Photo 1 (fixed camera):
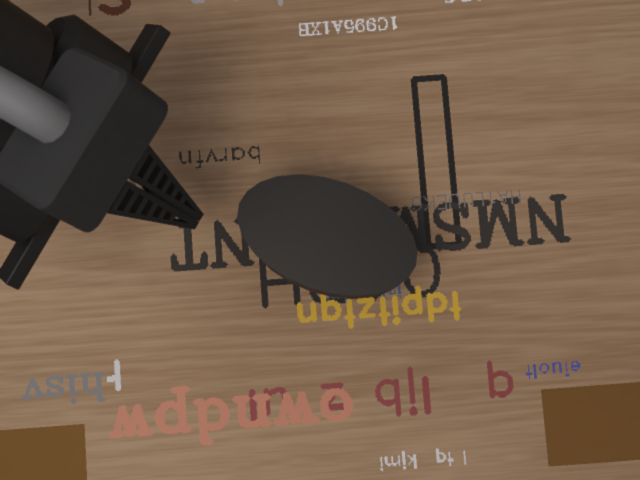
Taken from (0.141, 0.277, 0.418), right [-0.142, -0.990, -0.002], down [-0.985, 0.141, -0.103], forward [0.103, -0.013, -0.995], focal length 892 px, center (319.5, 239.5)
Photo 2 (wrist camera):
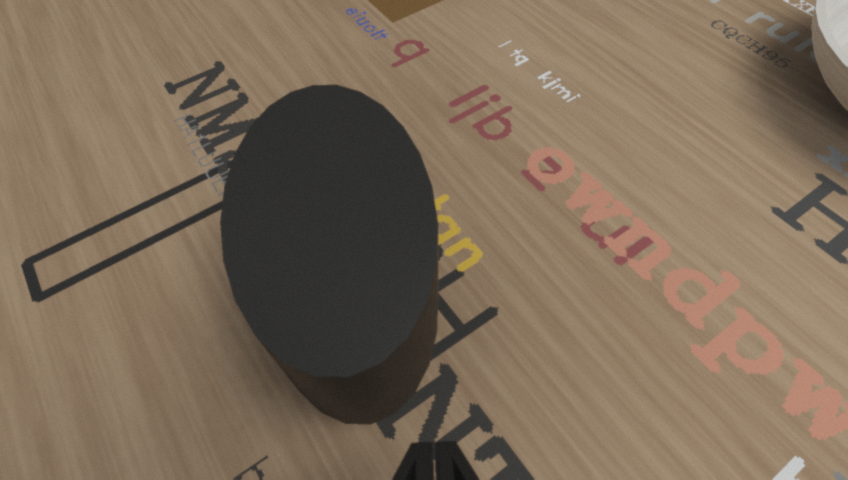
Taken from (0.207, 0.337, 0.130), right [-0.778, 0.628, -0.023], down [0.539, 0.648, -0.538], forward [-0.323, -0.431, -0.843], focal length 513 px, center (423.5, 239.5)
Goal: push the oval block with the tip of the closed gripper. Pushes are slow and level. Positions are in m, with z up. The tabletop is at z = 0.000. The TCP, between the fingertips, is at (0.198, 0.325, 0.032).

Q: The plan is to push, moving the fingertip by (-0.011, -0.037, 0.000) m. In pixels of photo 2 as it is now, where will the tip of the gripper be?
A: (365, 281)

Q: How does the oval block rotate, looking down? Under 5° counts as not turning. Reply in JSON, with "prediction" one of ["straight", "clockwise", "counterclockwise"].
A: {"prediction": "straight"}
